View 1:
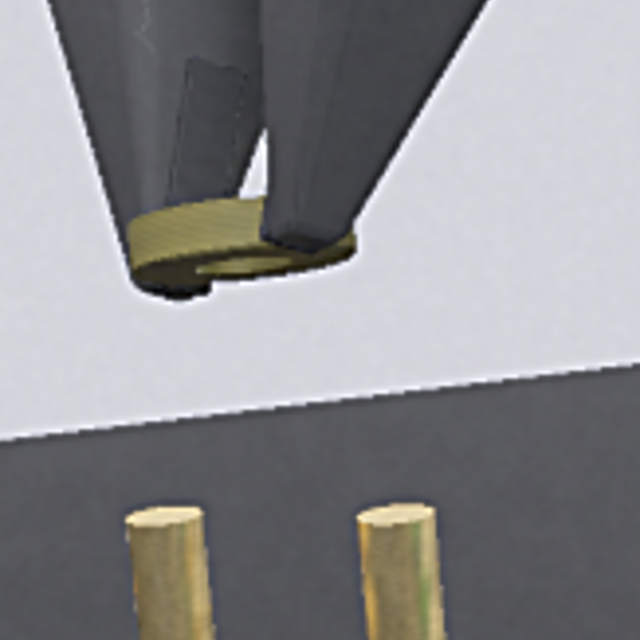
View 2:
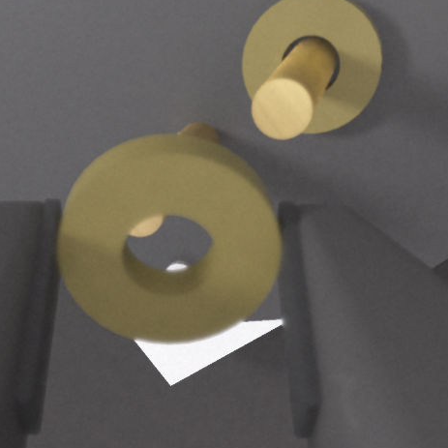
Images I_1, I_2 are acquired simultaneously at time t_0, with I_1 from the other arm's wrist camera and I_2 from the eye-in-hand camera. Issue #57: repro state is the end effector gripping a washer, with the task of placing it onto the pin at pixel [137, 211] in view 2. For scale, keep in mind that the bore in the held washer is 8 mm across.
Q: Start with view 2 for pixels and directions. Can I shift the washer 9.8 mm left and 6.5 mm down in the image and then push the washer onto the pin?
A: No. Tilt the washer's tail end 15 degrees left and 8 degrees up in the image, pivoting on its leading end. Then make that move, and slide it straight on.
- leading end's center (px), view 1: [245, 265]
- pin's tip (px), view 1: [395, 514]
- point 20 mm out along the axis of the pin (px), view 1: [374, 277]
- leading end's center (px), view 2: [169, 232]
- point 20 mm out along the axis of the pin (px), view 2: [74, 280]
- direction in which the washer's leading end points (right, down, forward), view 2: [0.01, -0.54, 0.84]
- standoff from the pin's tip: 21.1 mm
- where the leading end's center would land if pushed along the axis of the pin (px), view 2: [219, 165]
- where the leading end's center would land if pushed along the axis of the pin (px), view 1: [269, 512]
